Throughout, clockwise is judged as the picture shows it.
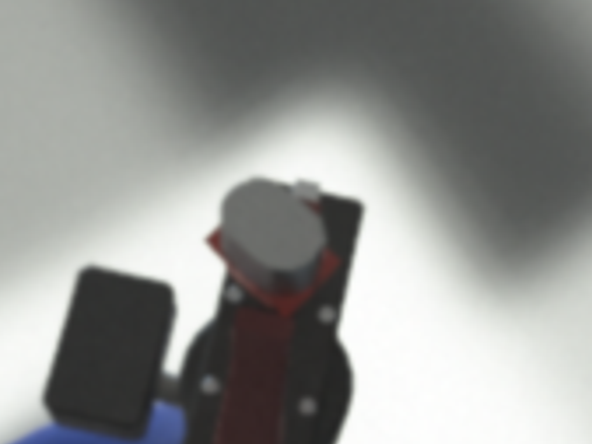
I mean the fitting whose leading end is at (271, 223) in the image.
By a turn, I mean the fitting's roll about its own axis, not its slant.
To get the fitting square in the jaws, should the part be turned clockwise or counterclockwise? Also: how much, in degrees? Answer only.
Counterclockwise, 30.5°
